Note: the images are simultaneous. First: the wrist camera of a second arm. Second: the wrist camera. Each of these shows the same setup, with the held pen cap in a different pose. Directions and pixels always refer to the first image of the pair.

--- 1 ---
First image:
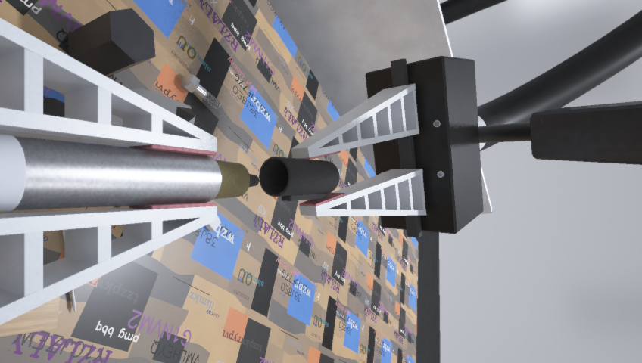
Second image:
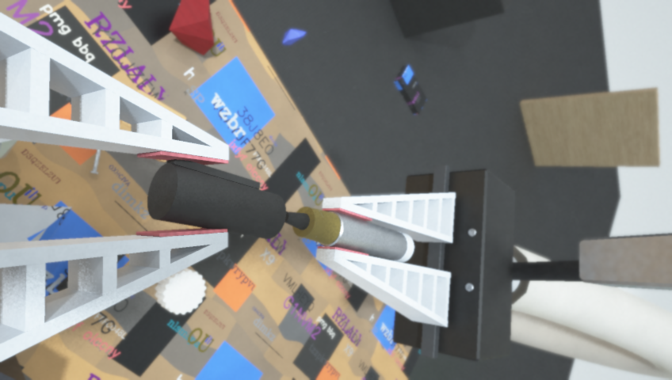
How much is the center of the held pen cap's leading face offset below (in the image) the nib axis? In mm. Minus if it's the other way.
-2.0
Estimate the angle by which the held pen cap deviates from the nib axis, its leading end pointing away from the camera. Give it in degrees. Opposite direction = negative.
1
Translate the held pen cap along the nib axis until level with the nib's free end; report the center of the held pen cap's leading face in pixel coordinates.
[259, 176]
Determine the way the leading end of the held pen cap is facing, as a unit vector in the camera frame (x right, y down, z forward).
[-0.52, 0.02, -0.85]

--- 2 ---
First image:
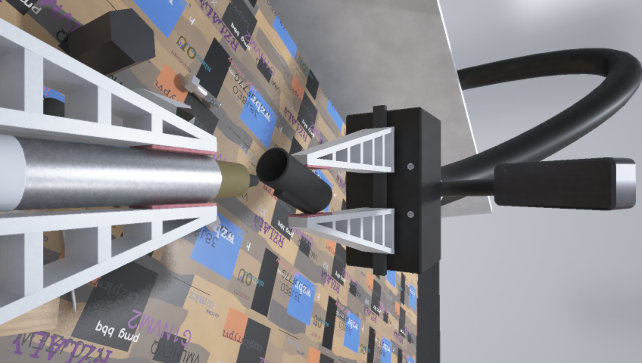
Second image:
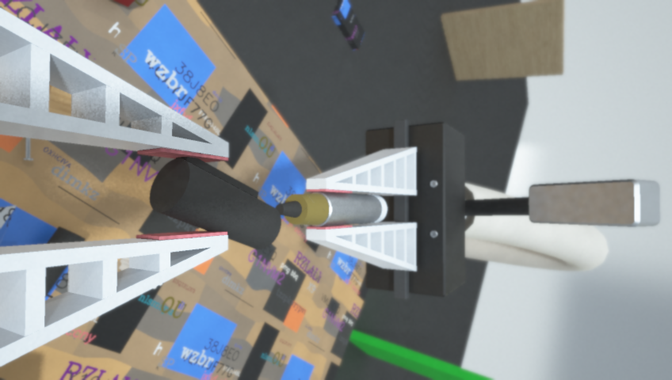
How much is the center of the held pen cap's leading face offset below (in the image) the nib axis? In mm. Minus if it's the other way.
-7.0
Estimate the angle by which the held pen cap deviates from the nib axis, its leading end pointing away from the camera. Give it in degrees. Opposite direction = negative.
0
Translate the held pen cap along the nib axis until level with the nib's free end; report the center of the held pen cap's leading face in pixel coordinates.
[256, 163]
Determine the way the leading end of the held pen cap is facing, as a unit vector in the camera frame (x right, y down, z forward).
[-0.46, -0.33, -0.83]
